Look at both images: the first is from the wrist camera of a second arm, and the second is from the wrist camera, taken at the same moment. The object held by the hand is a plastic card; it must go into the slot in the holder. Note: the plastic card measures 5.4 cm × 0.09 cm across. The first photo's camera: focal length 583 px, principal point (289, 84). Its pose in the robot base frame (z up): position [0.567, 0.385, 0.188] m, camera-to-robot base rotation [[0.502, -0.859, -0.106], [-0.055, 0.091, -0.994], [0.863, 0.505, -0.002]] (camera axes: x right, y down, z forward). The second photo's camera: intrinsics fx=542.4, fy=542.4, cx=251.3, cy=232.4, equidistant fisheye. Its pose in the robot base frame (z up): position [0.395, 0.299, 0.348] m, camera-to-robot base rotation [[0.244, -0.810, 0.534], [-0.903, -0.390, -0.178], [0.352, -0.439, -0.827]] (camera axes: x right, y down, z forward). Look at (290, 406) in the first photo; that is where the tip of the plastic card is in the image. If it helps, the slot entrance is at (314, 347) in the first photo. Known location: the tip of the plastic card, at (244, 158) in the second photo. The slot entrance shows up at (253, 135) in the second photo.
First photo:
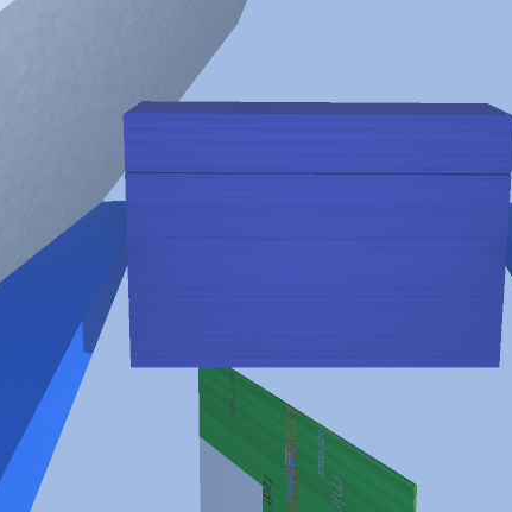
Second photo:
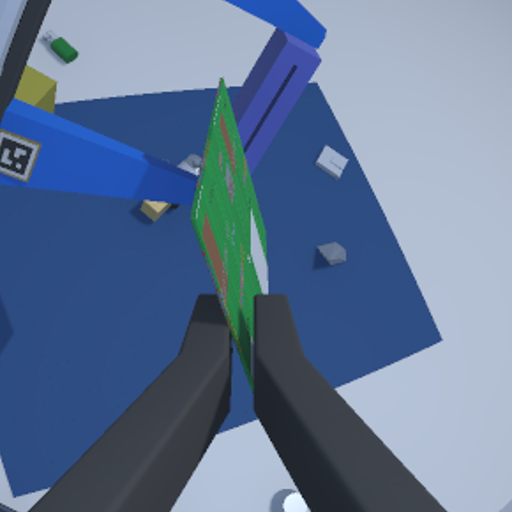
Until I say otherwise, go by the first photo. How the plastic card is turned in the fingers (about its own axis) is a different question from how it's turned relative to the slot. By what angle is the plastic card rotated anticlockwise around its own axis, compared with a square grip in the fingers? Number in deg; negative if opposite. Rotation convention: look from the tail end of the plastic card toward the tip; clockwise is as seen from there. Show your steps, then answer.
Across its tip, its midline runs from (203, 351) to (408, 480)
Square in the fingers, that would run from (183, 365) to (423, 456)
So it's rolled about 14° anticlockwise
Answer: 14
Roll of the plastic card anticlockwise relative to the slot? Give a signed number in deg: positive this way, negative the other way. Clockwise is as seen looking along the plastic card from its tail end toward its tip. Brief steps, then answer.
Across its tip, its midline runs from (203, 351) to (408, 480)
Matched to the slot, that would run from (154, 406) to (424, 405)
So it's rolled about 43° anticlockwise
Answer: 43
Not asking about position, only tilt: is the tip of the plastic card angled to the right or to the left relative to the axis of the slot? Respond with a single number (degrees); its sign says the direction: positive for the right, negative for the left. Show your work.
Tip at (290, 406)
20 mm back along its center line: (289, 500)
If it were straight, that would be at (289, 500)
The difference has a component of 0.0 px to the right
At about 5.15 px/mm, that's 0.0 / 5.15 = 0.0 mm
Its tail end leans asin(0.0 / 20) = 0° that way
Answer: 0
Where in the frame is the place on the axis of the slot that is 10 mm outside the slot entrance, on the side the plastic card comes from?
(313, 395)
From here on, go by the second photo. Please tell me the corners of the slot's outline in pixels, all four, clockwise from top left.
(292, 67), (296, 69), (217, 198), (214, 197)
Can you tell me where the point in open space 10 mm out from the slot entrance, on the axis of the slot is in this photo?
(253, 146)
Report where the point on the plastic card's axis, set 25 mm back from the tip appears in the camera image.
(243, 194)
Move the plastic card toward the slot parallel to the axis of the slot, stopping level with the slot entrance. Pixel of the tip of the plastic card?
(244, 145)
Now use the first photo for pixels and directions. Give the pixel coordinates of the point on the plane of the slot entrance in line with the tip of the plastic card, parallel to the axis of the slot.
(290, 349)
